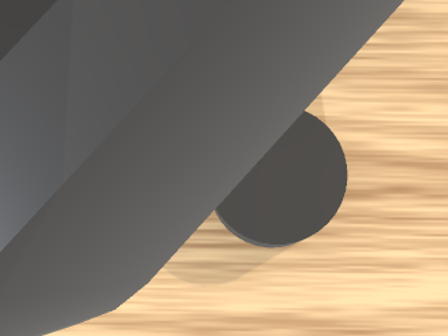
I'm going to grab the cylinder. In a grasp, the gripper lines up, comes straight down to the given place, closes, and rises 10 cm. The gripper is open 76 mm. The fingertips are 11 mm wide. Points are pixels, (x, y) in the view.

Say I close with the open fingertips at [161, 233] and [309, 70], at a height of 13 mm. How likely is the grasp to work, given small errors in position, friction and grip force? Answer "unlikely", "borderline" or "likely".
borderline
